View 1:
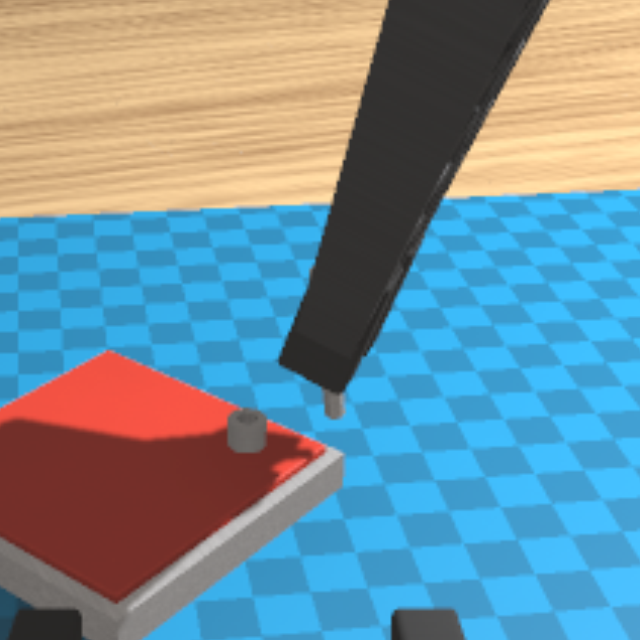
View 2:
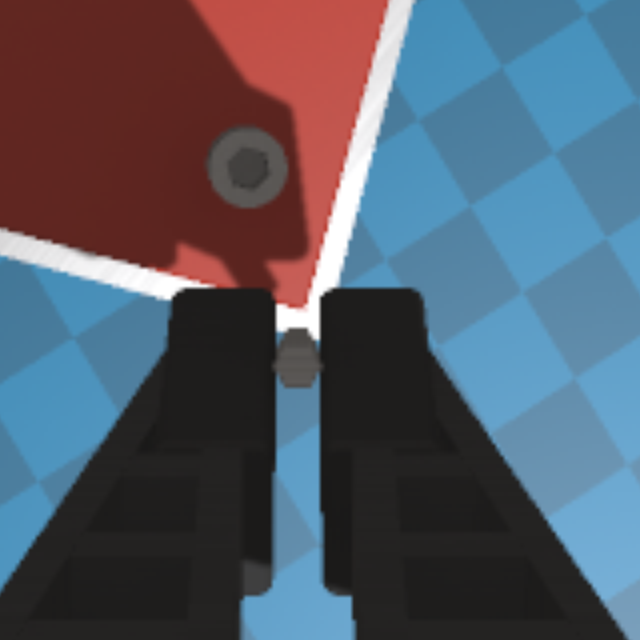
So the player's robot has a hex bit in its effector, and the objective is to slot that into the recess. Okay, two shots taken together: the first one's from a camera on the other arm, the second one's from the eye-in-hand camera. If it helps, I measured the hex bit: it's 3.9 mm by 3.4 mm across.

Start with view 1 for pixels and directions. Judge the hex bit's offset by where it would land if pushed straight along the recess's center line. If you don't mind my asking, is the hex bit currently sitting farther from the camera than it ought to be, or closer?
closer

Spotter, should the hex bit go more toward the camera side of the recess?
No

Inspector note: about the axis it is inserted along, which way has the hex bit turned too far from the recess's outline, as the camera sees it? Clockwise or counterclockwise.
counterclockwise

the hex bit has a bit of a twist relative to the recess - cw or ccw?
ccw

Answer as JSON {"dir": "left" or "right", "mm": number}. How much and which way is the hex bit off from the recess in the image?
{"dir": "right", "mm": 17.0}
